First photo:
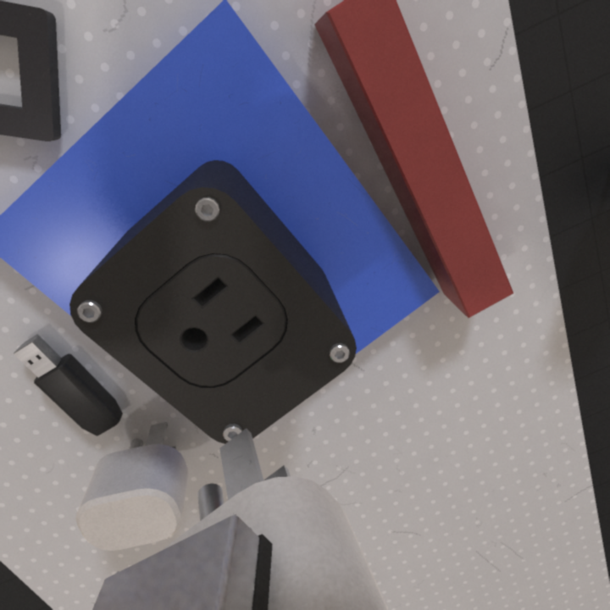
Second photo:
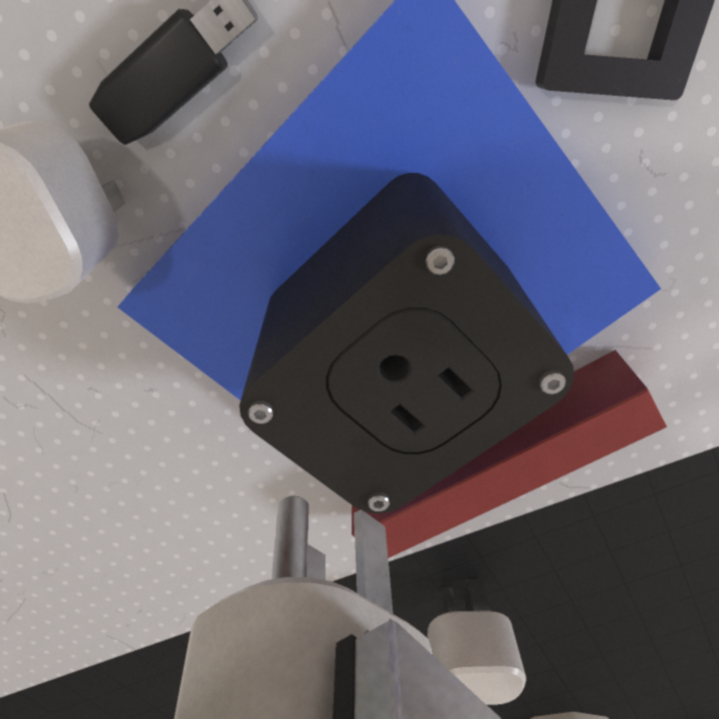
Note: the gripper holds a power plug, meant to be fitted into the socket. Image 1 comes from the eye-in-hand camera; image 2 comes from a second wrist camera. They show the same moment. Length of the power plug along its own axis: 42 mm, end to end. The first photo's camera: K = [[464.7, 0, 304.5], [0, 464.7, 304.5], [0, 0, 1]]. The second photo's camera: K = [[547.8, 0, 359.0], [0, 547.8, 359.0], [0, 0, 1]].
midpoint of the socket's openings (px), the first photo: [212, 325]
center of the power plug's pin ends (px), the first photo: [233, 473]
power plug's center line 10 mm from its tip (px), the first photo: [241, 513]
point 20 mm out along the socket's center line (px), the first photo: [206, 370]
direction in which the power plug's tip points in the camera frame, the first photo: [-0.27, -0.38, 0.88]
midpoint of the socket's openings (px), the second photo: [414, 387]
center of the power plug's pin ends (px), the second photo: [318, 519]
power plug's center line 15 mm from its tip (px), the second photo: [317, 613]
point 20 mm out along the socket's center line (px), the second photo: [426, 453]
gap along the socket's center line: 28.7 mm
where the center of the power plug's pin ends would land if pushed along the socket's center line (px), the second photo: [324, 412]
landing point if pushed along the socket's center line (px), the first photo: [236, 389]
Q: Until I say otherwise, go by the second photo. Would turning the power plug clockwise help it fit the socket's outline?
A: No.
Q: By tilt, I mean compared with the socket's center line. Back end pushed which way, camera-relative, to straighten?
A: Toward the camera.
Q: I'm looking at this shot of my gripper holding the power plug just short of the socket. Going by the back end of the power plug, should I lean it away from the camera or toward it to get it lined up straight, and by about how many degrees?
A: Toward the camera, 9°
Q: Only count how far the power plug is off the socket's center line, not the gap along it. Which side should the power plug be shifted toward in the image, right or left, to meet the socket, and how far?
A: Right, 18.3 mm
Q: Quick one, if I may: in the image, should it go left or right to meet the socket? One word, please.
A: right
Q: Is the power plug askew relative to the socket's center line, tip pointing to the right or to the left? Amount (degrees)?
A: 1° left
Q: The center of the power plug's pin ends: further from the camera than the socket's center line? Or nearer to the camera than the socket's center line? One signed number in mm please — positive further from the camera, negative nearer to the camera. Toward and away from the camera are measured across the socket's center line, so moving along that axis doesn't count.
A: +4.9
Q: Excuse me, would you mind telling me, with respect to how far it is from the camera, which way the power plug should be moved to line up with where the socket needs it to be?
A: Nearer the camera
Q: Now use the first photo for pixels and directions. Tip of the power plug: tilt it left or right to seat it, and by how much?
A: Right by 9°
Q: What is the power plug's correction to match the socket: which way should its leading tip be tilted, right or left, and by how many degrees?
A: Right, 9 degrees
